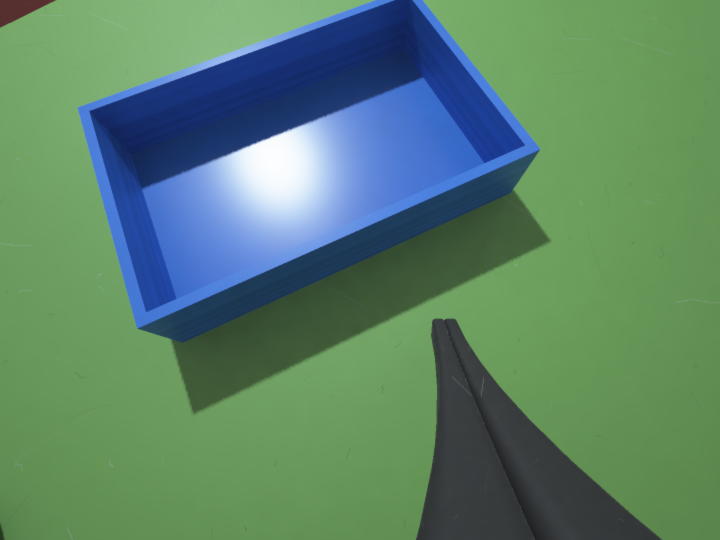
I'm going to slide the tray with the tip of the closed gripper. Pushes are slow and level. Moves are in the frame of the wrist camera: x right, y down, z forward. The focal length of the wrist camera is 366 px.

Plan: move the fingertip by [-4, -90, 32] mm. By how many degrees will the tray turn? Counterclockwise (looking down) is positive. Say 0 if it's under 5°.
27

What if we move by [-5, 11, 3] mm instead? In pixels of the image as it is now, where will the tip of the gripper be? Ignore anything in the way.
[427, 354]

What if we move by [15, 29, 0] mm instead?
[483, 404]

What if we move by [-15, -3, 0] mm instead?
[402, 317]

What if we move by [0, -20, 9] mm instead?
[437, 272]
